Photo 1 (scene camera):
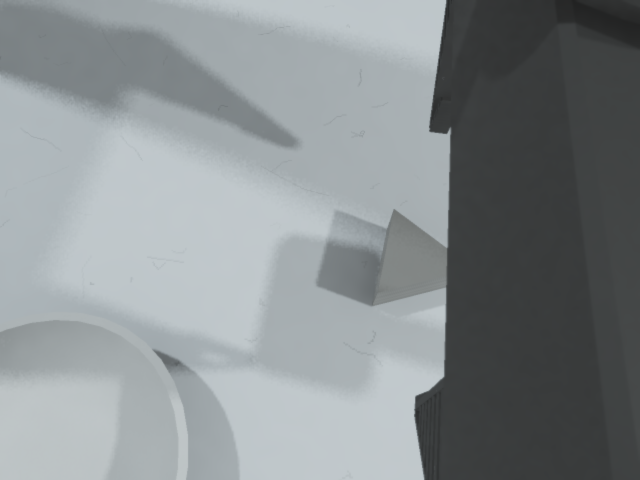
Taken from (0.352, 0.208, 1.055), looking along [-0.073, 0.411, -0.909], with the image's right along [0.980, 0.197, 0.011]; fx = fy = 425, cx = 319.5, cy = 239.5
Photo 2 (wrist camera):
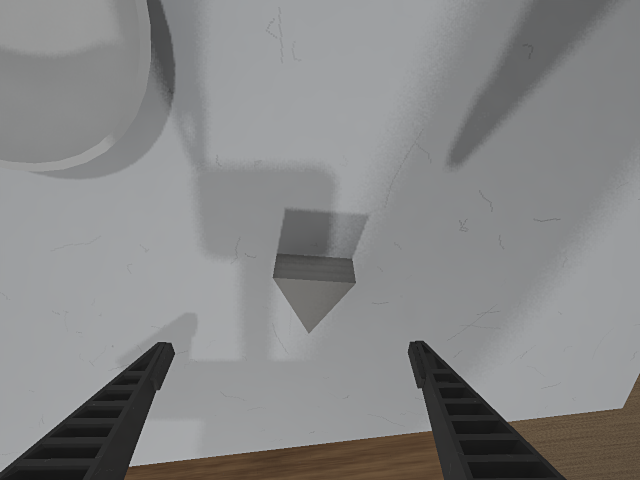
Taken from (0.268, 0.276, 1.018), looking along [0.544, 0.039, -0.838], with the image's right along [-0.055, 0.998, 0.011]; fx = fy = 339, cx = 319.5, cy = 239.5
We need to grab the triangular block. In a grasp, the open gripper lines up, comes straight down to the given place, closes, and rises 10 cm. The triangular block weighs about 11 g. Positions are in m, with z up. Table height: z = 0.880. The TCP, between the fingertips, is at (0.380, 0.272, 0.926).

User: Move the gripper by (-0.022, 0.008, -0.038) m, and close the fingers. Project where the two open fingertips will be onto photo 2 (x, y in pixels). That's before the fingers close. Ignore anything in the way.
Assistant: (212, 249) and (416, 249)

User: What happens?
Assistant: The fingers miss it, and close on air.
